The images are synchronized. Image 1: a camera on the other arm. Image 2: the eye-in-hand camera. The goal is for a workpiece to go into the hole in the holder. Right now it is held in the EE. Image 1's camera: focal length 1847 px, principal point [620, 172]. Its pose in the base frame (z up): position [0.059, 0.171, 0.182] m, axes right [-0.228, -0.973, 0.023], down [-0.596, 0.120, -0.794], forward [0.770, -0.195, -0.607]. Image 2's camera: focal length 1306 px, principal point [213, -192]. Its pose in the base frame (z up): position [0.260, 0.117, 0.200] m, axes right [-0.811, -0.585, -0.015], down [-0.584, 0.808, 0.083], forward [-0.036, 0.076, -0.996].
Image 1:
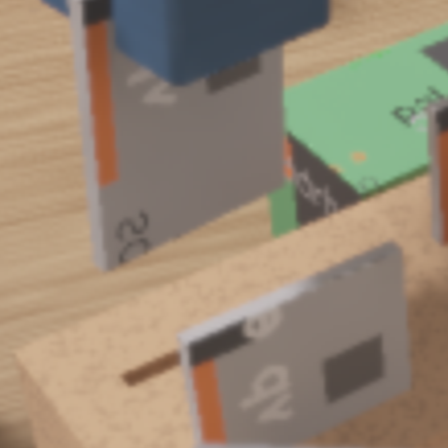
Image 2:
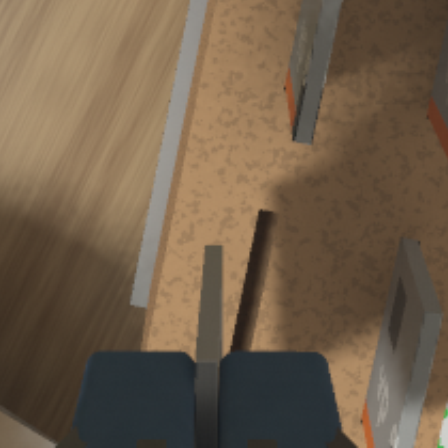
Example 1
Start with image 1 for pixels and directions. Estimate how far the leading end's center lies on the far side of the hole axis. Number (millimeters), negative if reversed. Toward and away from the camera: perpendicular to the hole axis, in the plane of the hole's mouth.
+4.0

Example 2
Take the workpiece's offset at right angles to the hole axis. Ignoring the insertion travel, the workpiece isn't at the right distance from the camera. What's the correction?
Bring it closer to the camera.

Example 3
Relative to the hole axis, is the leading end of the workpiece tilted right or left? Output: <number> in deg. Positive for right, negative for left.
-4

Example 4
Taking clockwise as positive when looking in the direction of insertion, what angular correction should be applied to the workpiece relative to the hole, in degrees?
11°

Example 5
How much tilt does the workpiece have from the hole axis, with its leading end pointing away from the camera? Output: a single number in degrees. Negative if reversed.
-3
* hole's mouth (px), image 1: [226, 335]
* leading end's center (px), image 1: [193, 225]
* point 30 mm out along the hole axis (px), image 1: [194, 114]
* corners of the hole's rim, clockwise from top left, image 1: [118, 375], [317, 286], [328, 298], [129, 388]
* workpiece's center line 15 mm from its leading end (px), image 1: [186, 105]
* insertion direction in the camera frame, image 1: [-0.02, 0.79, 0.61]
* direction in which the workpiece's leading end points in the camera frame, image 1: [-0.08, 0.83, 0.54]
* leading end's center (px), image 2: [213, 349]
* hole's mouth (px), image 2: [249, 304]
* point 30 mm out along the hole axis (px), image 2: [253, 441]
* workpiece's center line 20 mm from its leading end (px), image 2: [209, 431]
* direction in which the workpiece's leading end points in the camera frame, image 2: [0.02, 0.01, 1.00]
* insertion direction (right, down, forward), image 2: [0.02, -0.08, 1.00]
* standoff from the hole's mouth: 12.9 mm
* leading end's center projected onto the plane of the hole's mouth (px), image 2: [215, 298]
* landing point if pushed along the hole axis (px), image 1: [207, 314]

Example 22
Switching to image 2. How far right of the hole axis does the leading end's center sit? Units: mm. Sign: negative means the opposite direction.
-4.3

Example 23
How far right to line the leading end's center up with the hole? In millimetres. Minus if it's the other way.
+4.3

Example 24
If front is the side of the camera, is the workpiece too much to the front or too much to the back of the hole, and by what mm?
Too much to the front, 0.8 mm.

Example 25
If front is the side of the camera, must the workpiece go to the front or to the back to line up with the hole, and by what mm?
To the back, 0.8 mm.
